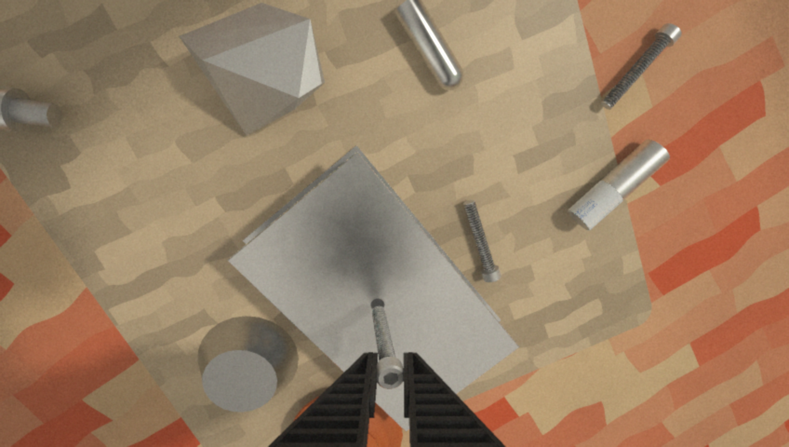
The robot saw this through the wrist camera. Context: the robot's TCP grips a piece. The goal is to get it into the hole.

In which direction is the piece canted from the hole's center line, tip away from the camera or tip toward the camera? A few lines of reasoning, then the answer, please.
Tip at (378, 311)
30 mm back along its center line: (386, 354)
If it were straight, that would be at (384, 352)
The difference has a component of 2.9 px away from the camera
At about 2.46 px/mm, that's 2.9 / 2.46 = 1.2 mm
Its back end leans asin(1.2 / 30) = 2° that way, so its tip points toward the camera
So: toward

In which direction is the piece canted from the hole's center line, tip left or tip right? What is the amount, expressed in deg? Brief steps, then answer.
Tip at (378, 311)
30 mm back along its center line: (386, 354)
If it were straight, that would be at (384, 352)
The difference has a component of 2.1 px right
At about 2.83 px/mm, that's 2.1 / 2.83 = 0.7 mm
Its back end leans asin(0.7 / 30) = 1° that way, so its tip points left
So: left, 1 degree

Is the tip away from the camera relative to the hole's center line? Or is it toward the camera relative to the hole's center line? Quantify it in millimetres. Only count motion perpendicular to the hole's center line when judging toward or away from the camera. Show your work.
Tip at (378, 311), hole at (377, 304)
Gap along the axis ≈ 8.8 mm
Pushed straight in, it lands at (377, 302)
Its miss has a component of 2.4 px toward the camera
Scale that way ≈ 2.04 px/mm
Offset = 2.4 / 2.04 = 1.2 mm
So: toward, 1.2 mm
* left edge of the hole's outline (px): (370, 305)
